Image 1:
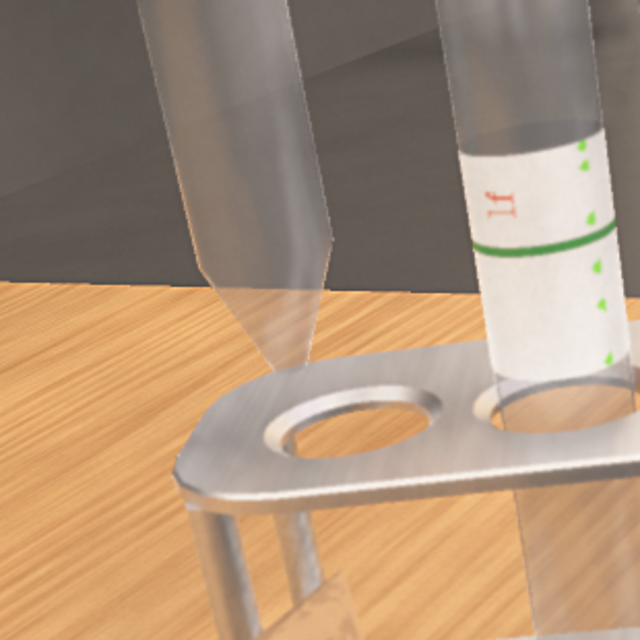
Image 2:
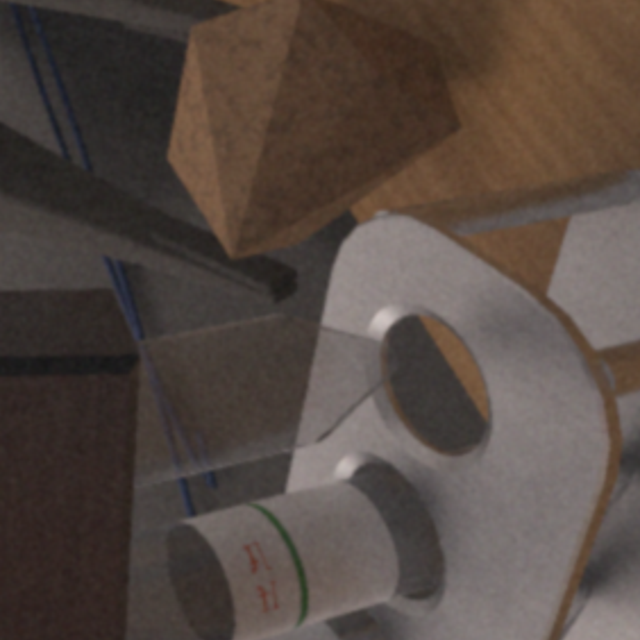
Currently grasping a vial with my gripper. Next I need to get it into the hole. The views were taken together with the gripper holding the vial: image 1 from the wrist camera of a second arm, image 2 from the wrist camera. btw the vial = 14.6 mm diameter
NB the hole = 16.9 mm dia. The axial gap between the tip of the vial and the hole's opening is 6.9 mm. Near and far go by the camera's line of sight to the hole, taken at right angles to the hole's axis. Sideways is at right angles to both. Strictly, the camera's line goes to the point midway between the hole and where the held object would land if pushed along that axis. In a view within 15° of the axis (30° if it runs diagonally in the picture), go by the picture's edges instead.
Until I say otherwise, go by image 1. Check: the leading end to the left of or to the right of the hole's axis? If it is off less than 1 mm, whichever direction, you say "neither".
left

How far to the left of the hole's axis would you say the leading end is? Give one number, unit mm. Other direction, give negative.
+5.6

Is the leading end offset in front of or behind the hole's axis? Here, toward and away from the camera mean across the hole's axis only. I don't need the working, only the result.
behind

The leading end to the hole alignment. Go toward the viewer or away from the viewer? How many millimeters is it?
toward, 1.4 mm
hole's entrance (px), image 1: [353, 420]
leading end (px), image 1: [290, 368]
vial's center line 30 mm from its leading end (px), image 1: [231, 92]
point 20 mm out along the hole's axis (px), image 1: [318, 245]
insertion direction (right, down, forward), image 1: [0.17, 0.90, 0.40]
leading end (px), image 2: [386, 357]
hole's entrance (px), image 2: [423, 386]
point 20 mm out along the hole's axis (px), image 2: [285, 418]
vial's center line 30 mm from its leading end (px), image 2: [163, 406]
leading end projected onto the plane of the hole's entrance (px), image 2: [433, 347]
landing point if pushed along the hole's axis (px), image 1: [302, 426]
